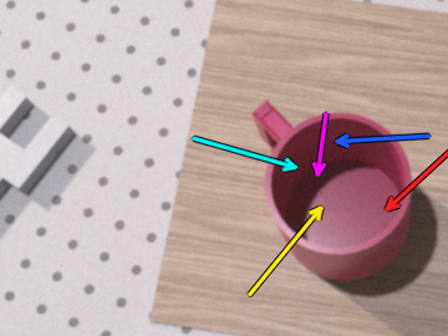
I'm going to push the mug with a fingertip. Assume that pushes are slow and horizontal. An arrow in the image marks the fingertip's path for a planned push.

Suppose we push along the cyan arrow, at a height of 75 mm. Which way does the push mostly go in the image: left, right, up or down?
right

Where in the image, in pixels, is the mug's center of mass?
[335, 196]

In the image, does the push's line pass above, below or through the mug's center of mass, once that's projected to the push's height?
Through it

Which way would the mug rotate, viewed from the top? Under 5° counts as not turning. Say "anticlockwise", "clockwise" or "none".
none
